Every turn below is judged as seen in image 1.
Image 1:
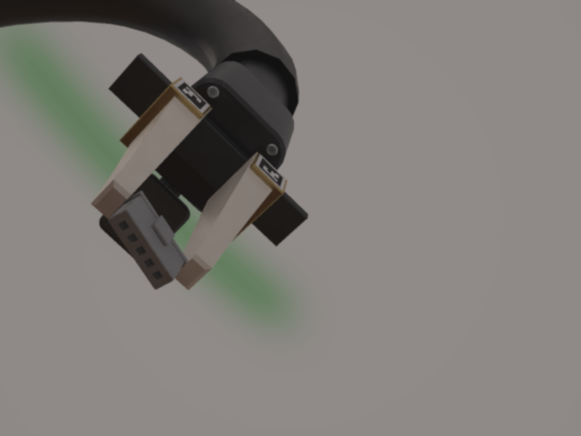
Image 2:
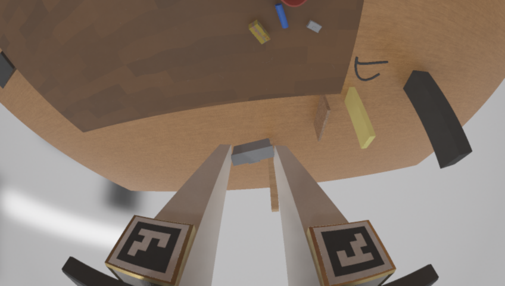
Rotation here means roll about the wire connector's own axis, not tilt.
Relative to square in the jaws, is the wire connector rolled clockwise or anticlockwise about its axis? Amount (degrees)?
clockwise, 15.0 degrees
